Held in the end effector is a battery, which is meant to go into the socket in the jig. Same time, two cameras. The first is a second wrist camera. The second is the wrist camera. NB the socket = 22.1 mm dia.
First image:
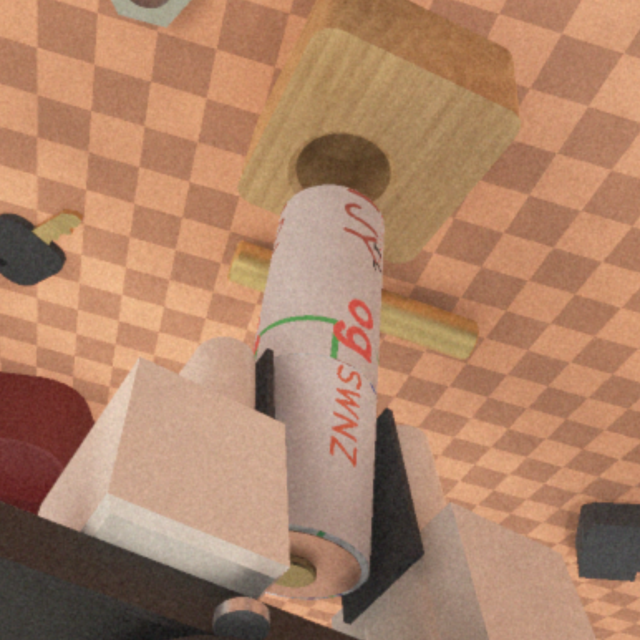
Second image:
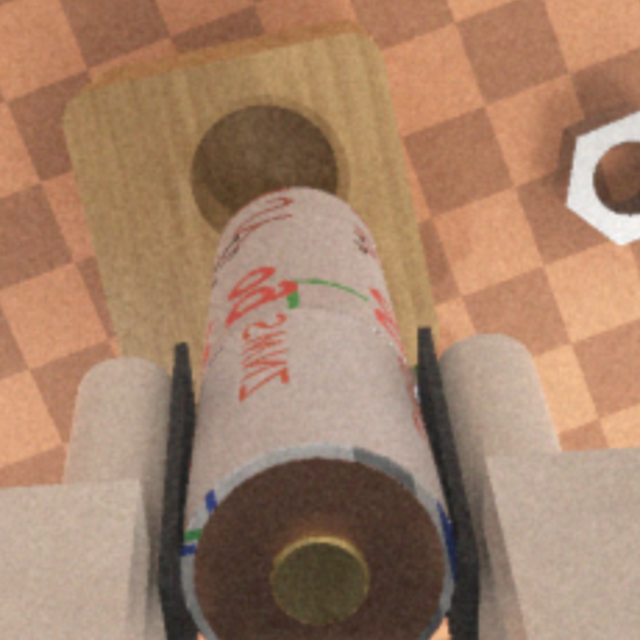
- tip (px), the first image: (331, 225)
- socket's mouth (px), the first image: (342, 177)
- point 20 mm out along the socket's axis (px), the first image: (332, 236)
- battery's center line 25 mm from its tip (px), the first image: (320, 316)
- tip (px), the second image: (296, 264)
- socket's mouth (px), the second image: (264, 180)
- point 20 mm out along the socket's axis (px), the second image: (263, 211)
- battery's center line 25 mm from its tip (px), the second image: (301, 339)
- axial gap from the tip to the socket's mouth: 25 mm
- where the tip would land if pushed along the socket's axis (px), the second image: (293, 219)
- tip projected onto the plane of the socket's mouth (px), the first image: (343, 151)
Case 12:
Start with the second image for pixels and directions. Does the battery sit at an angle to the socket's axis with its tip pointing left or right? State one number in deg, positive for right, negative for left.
-0.4
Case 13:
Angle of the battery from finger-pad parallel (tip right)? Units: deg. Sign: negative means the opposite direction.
-0.2
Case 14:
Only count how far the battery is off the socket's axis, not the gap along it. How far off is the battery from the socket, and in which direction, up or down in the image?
6 mm down
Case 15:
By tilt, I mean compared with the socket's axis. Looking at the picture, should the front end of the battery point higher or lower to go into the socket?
lower
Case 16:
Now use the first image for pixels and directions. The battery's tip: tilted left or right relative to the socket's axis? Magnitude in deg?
left, 1.3°
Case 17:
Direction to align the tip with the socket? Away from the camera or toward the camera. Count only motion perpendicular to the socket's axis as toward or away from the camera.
away
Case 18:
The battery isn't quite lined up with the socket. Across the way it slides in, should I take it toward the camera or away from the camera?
away
